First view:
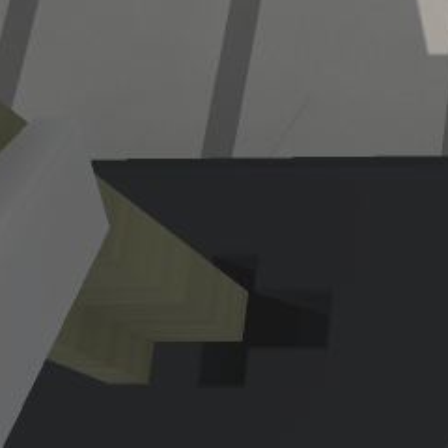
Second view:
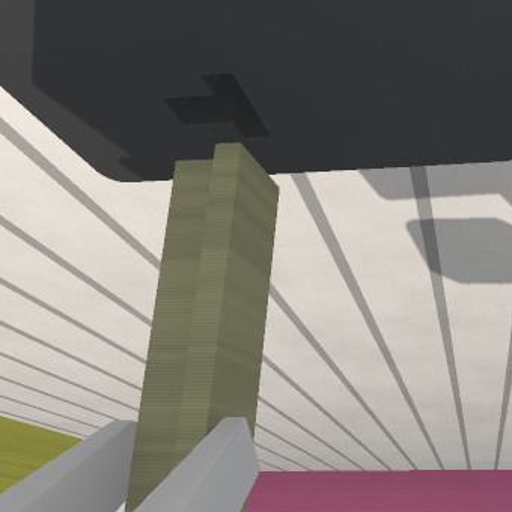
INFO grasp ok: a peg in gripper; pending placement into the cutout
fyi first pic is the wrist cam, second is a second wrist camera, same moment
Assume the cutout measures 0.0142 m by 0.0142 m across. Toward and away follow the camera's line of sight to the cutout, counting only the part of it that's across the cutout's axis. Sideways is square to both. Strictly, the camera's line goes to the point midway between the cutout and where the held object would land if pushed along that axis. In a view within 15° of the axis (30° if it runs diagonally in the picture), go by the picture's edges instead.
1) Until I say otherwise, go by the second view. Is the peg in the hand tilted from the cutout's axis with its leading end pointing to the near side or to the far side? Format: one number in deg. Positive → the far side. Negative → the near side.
-7

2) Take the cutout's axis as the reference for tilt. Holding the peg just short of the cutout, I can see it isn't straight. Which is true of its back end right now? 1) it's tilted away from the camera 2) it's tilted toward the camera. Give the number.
1
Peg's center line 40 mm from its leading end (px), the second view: (192, 410)
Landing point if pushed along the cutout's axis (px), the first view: (228, 328)
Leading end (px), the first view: (184, 317)
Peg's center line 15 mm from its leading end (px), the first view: (126, 282)

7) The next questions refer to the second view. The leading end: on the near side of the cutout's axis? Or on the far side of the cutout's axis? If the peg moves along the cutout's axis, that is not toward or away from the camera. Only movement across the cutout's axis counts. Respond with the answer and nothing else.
Near side
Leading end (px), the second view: (223, 165)
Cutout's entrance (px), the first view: (266, 319)
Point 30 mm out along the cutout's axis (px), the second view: (183, 266)
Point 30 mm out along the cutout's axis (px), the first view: (152, 288)
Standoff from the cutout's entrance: 12 mm
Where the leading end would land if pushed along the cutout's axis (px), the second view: (234, 105)

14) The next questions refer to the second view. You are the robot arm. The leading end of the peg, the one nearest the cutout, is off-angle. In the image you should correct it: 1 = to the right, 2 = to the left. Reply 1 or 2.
1

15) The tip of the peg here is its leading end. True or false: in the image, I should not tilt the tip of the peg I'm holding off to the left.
True
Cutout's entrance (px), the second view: (213, 110)
